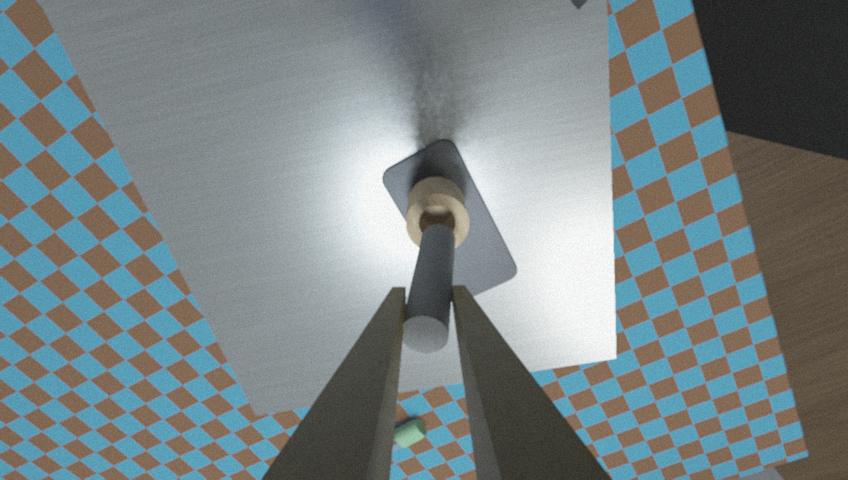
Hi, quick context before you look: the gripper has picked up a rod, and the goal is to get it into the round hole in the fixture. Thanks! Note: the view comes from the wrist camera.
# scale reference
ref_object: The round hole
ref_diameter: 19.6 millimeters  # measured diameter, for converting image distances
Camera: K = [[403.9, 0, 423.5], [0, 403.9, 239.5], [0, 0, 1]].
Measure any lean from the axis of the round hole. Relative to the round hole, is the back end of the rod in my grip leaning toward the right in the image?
No
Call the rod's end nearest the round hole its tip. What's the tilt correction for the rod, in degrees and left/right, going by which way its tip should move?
6° left
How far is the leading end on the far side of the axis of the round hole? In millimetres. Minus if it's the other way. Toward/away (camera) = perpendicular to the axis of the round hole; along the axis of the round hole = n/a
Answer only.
1
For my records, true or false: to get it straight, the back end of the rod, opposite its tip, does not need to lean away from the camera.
True
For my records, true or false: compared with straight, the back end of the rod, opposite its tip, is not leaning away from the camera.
False
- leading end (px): (438, 239)
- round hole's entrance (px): (437, 224)
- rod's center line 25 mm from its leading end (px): (434, 267)
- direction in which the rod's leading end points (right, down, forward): [0.10, -0.49, 0.87]
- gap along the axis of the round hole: 16 mm
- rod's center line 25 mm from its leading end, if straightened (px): (440, 263)
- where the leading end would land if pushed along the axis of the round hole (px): (437, 226)
